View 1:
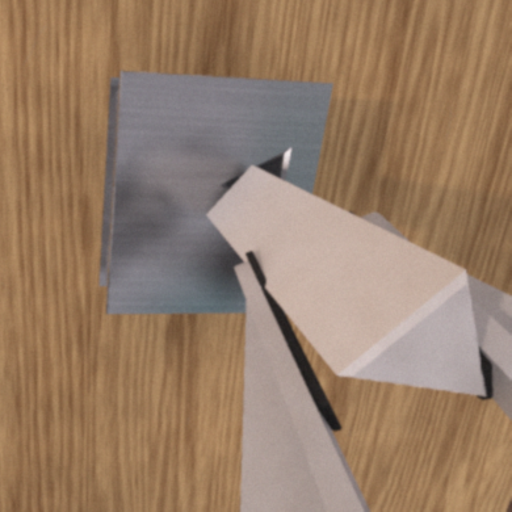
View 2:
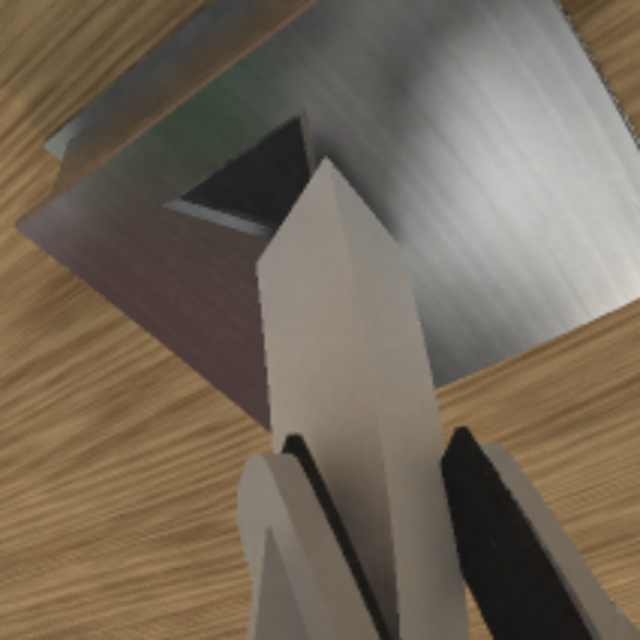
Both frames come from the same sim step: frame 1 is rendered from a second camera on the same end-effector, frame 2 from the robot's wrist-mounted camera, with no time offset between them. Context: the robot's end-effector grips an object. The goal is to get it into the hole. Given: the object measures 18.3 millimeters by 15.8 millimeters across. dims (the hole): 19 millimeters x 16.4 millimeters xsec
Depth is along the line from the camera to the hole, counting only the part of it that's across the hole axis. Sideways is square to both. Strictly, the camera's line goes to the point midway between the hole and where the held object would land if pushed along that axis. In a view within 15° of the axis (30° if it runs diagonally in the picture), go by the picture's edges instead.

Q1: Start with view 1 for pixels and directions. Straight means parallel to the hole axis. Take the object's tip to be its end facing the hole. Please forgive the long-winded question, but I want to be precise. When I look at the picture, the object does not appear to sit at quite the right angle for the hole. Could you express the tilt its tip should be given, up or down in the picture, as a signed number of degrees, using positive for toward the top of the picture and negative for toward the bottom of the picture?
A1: -5°

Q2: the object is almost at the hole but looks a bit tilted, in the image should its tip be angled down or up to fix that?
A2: its tip should be angled down.

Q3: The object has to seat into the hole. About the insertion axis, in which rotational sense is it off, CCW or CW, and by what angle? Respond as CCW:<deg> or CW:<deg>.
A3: CCW:25

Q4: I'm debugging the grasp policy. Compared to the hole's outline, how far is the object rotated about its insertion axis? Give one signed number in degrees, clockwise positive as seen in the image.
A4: -25°

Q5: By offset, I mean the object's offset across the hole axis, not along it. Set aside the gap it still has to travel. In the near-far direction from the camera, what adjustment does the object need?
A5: Move it farther from the camera.

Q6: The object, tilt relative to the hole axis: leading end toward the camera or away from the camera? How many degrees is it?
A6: 6° away

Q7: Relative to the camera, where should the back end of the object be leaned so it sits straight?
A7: Away from the camera
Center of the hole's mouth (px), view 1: (263, 186)
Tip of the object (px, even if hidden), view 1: (241, 200)
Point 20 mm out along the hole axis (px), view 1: (311, 203)
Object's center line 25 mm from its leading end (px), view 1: (283, 234)
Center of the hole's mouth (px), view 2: (266, 194)
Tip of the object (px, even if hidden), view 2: (327, 221)
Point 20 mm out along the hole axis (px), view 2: (261, 321)
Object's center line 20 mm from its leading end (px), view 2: (353, 361)
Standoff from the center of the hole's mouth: 1.4 mm
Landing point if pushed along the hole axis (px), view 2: (327, 213)
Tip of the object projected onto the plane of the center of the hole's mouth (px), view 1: (239, 199)
